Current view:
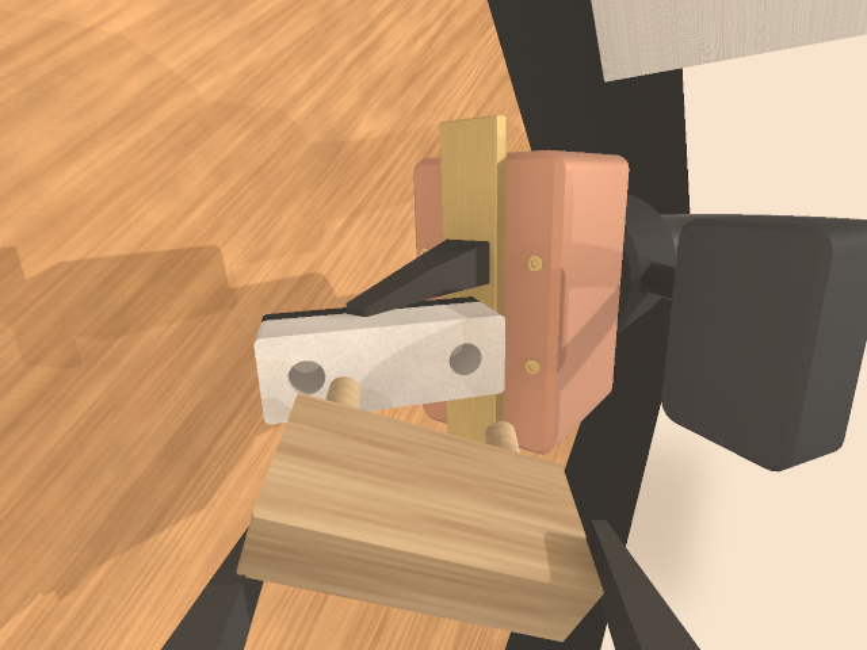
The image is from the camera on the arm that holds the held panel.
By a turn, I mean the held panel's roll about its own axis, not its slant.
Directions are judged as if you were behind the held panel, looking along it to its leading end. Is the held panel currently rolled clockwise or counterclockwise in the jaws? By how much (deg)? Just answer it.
clockwise, 20 degrees
